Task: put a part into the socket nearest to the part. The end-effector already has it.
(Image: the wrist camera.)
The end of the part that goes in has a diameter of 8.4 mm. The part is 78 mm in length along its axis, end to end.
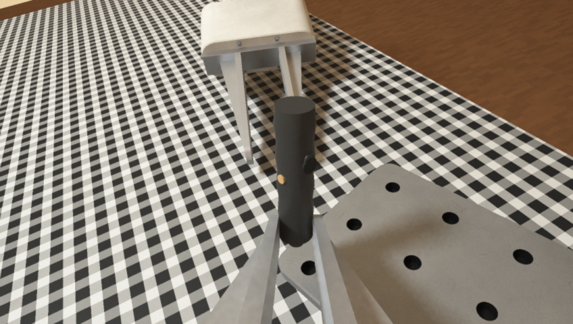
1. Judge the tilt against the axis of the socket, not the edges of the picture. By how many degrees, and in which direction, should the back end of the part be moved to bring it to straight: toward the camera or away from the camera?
6.1°, toward the camera

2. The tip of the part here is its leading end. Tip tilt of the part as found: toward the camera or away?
As found, the tip is tilted 6.1° toward the camera.

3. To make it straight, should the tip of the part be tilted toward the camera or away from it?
The tip should be tilted 6.1° away from the camera.

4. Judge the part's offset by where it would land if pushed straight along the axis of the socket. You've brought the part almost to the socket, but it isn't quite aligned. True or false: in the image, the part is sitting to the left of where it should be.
True

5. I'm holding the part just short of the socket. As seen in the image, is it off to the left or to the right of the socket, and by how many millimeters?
To the left, 3.9 mm

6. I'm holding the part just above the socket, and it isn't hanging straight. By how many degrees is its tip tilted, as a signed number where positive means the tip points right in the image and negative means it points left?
-8.3°

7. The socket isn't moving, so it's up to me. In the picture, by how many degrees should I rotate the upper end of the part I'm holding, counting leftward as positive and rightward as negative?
8.3°
